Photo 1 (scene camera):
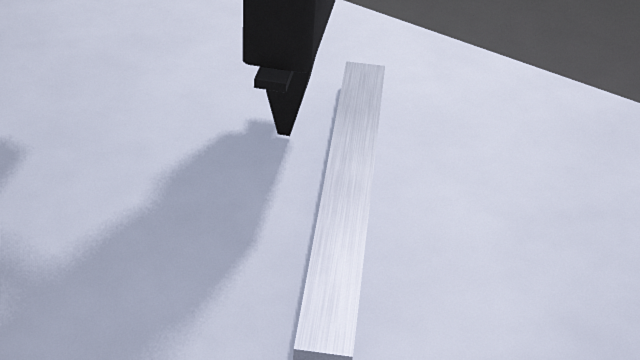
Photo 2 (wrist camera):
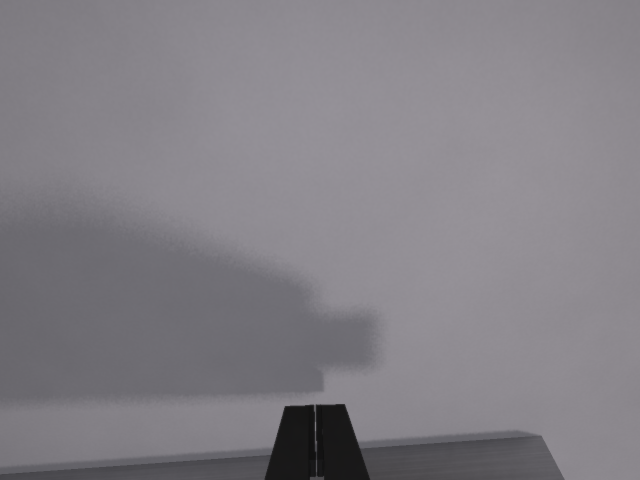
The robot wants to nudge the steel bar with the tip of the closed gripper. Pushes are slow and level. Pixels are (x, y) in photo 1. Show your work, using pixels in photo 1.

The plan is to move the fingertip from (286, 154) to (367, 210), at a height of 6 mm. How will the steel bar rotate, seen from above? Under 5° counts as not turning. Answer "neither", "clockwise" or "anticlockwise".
Center of mass: (347, 191)
The line of the push goes through the center of mass.
That leaves almost no lever to turn it.
Answer: neither
